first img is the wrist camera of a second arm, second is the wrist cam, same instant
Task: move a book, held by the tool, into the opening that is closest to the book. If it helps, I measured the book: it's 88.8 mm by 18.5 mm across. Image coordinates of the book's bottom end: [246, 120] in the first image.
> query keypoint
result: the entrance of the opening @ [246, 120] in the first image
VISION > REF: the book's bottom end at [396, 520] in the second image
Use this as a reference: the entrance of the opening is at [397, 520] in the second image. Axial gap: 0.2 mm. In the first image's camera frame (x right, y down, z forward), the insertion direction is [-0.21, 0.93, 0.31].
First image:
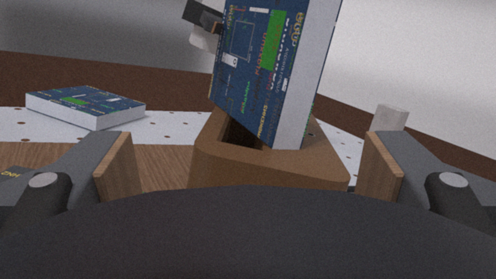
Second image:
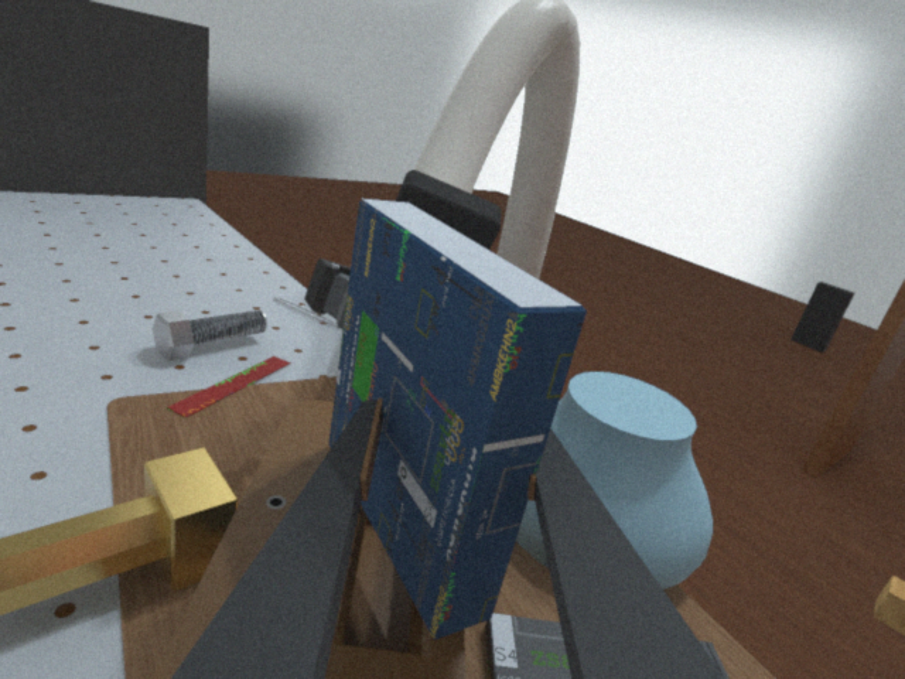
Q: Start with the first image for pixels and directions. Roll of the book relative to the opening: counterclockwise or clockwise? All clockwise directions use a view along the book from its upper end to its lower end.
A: counterclockwise
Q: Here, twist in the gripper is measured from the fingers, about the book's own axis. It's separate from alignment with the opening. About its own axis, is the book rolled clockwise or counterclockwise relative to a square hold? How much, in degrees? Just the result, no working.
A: 29° counterclockwise
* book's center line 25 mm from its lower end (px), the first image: [255, 80]
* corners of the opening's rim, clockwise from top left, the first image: [235, 101], [262, 107], [263, 149], [220, 140]
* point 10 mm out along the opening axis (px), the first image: [249, 104]
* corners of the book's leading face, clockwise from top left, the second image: [330, 446], [370, 440], [487, 621], [435, 640]
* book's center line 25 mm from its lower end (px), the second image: [408, 458]
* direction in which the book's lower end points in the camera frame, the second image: [-0.19, 0.90, 0.39]
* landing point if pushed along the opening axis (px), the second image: [396, 520]
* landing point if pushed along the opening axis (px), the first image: [246, 120]
